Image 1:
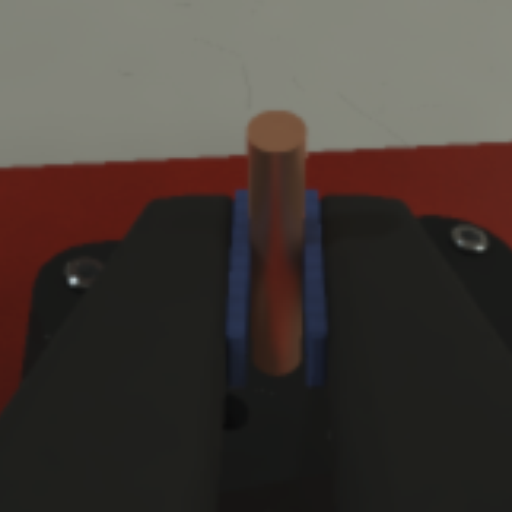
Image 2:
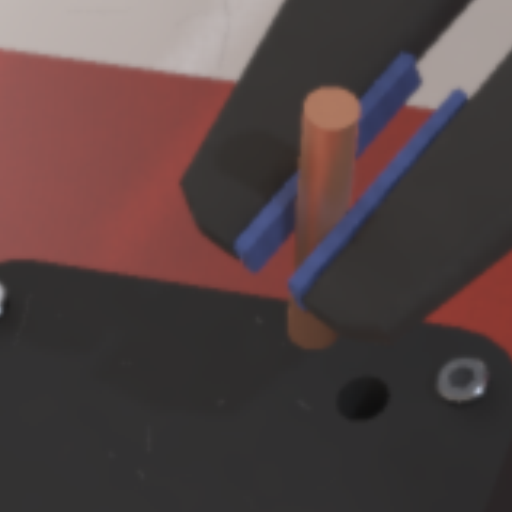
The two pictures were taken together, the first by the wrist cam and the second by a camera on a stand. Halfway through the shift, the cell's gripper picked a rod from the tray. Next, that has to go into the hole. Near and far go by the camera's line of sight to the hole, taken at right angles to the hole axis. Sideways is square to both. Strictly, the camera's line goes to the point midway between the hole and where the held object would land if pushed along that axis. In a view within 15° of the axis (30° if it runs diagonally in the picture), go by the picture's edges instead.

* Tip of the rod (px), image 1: (276, 355)
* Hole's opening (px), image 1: (225, 411)
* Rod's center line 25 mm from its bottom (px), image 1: (276, 150)
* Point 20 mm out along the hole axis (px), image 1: (274, 238)
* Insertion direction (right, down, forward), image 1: [-0.22, 0.80, 0.56]
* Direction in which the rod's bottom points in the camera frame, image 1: [0.00, 0.69, 0.73]
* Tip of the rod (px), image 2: (313, 328)
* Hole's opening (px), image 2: (363, 398)
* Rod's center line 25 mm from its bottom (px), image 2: (330, 125)
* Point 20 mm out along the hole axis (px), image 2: (301, 251)
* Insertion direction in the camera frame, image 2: [0.12, 0.63, 0.76]
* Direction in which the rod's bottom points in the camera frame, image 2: [-0.17, 0.65, 0.74]
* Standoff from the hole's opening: 8 mm
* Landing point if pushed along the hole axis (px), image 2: (336, 382)
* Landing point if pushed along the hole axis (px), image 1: (257, 415)
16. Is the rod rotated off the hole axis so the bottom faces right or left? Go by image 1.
Right
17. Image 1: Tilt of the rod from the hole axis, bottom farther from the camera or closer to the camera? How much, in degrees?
Farther, 13.8 degrees
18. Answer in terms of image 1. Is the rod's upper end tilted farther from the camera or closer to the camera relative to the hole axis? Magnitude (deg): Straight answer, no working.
Closer, 13.8 degrees
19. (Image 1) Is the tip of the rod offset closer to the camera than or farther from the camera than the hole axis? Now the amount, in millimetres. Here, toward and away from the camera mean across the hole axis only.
Farther, 1 mm
